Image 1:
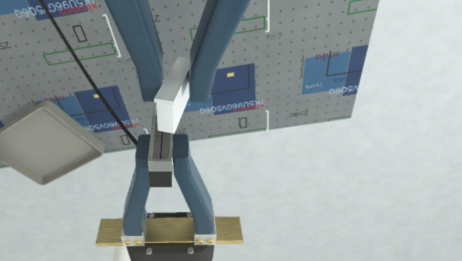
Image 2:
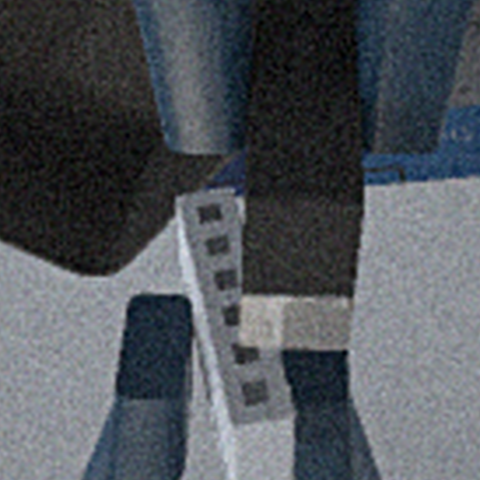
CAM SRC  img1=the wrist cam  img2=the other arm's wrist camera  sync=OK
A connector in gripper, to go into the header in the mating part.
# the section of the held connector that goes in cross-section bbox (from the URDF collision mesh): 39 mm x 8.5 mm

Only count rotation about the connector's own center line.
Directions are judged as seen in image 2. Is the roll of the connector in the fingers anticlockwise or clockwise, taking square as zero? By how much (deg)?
15.1° anticlockwise
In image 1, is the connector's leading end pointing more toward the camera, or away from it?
away
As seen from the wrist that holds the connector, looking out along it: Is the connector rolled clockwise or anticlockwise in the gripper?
clockwise
